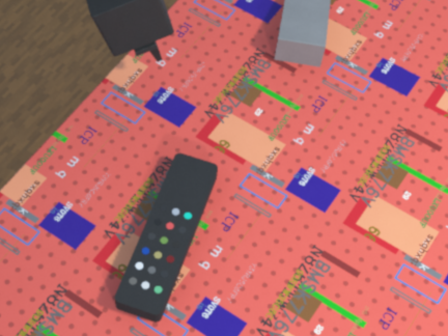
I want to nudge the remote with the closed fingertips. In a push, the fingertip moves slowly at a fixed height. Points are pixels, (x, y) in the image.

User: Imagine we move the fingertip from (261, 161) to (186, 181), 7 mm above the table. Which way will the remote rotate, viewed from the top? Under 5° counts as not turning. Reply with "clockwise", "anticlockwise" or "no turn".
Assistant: anticlockwise
